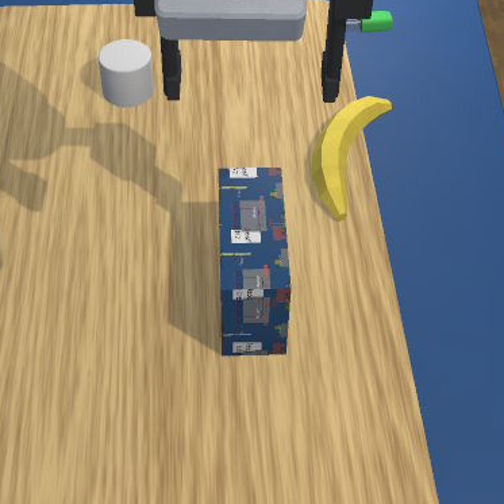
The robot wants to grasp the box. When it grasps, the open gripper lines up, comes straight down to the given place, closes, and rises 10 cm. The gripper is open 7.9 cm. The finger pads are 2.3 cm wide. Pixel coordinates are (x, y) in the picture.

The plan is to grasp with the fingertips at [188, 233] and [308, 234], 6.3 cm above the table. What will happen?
It's held firmly, and lifts cleanly.
